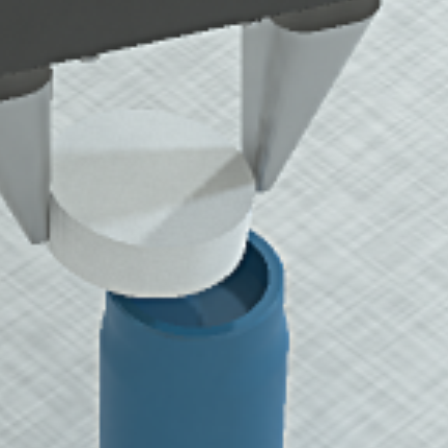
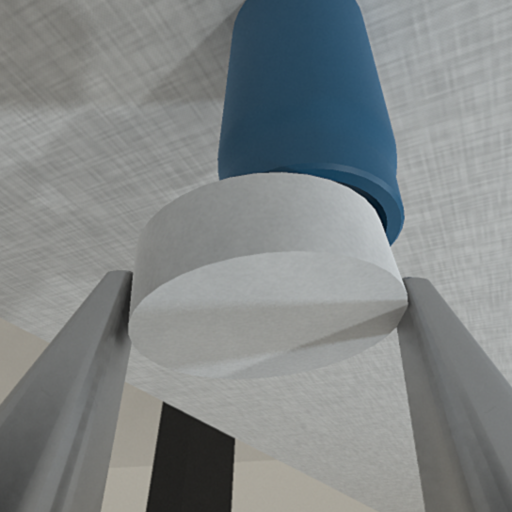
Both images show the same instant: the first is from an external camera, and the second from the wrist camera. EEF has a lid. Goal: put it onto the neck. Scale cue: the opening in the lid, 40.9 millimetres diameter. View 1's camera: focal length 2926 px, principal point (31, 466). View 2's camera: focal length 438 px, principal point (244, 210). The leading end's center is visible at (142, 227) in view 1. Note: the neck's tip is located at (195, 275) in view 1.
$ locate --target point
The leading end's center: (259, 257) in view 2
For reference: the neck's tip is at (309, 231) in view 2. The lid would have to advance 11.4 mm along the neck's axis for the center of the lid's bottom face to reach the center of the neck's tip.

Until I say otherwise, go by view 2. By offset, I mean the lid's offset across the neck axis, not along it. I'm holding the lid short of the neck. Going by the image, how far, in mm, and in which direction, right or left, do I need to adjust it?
10.0 mm, right
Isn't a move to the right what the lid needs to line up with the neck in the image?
Yes
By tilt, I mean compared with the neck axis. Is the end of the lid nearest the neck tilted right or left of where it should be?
left
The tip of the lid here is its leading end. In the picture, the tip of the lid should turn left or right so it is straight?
right
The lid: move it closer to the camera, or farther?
Farther
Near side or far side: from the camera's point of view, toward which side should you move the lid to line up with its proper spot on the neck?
Far side
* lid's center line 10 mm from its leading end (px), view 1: (147, 193)
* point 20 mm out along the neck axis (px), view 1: (197, 208)
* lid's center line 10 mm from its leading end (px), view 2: (265, 305)
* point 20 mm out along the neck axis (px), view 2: (314, 317)
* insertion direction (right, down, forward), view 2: [0.04, -0.77, 0.64]
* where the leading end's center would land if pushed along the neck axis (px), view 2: (260, 211)
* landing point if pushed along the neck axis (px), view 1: (141, 265)
